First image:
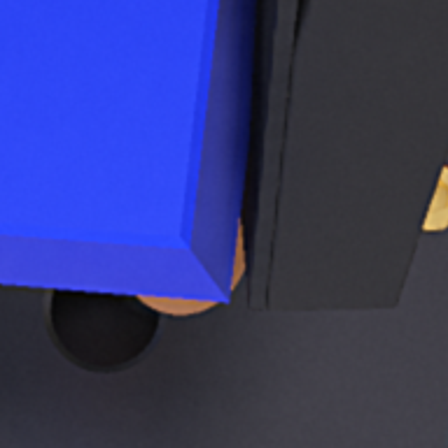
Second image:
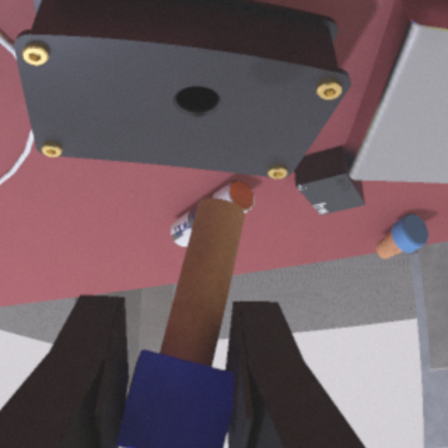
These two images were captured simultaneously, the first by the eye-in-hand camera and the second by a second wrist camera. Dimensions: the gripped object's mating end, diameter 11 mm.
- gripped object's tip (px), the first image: [183, 245]
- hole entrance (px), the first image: [105, 308]
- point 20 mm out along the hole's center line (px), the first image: [108, 275]
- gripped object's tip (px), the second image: [221, 210]
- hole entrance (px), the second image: [197, 101]
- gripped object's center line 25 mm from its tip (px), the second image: [196, 315]
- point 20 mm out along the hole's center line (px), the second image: [195, 166]
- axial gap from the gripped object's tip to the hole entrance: 31.9 mm
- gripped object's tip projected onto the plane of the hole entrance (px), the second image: [220, 102]
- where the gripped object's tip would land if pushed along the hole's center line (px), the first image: [164, 303]
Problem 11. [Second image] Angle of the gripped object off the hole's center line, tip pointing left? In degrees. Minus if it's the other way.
-12
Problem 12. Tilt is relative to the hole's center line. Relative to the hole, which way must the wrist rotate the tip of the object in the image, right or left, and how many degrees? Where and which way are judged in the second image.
Left, 12 degrees
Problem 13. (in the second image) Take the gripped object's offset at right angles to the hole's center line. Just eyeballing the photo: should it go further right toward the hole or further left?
It should go further left.
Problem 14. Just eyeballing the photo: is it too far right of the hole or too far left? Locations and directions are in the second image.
It's too far right.
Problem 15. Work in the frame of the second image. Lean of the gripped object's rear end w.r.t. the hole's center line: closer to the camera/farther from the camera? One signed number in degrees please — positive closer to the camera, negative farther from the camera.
+2
